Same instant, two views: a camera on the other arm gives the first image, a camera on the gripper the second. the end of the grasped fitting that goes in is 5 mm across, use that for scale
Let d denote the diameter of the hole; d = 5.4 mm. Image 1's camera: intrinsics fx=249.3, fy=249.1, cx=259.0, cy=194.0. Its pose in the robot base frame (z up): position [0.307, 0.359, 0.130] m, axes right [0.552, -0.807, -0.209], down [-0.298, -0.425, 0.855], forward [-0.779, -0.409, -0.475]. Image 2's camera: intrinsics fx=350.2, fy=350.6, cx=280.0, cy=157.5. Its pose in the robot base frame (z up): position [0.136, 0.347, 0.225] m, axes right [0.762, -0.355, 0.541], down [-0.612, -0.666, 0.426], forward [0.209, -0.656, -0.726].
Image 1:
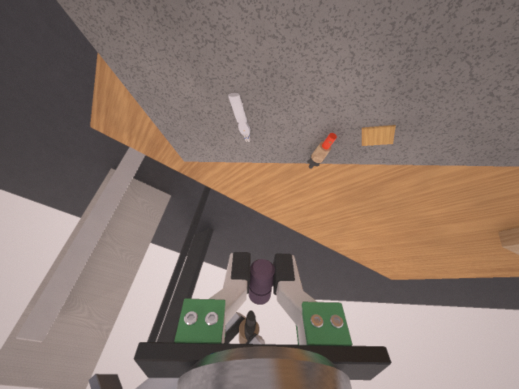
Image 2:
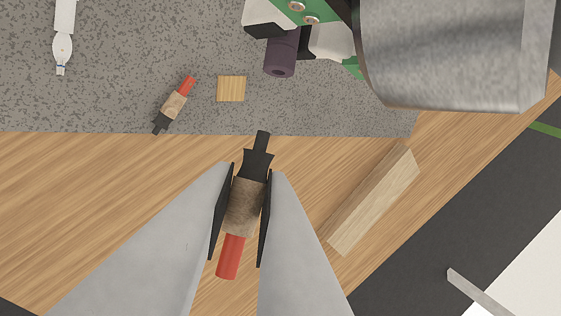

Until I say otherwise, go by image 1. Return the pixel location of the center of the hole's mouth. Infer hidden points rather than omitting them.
[259, 294]
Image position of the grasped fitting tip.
[251, 317]
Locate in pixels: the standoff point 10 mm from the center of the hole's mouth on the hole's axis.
[258, 304]
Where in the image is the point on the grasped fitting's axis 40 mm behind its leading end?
[247, 339]
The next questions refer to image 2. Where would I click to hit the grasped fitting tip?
[264, 131]
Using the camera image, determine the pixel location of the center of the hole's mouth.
[278, 72]
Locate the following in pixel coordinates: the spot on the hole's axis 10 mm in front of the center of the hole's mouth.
[274, 97]
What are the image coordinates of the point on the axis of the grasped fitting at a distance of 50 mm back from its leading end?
[228, 263]
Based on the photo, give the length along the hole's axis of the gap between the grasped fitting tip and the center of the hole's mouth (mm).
24.4 mm
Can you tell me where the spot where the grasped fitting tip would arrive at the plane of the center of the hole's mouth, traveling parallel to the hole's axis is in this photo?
[274, 69]
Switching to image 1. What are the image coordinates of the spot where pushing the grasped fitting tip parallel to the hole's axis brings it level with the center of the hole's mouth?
[253, 294]
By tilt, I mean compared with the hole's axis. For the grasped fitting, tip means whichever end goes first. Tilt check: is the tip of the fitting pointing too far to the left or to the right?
right
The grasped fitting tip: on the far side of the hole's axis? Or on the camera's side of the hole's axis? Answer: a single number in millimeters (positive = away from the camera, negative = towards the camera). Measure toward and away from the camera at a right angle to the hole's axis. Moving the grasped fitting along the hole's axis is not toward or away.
-0.6
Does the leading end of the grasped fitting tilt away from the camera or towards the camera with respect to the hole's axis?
Towards
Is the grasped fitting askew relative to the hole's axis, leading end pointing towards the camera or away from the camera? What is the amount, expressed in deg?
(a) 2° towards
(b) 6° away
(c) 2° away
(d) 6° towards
d
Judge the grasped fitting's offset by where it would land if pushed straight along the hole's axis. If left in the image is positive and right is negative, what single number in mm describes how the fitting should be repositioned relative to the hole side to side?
-3.1 mm
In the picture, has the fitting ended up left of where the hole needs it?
Yes
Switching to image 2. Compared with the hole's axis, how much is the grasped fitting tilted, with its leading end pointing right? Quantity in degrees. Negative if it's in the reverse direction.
6
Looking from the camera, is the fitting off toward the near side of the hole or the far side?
Near side
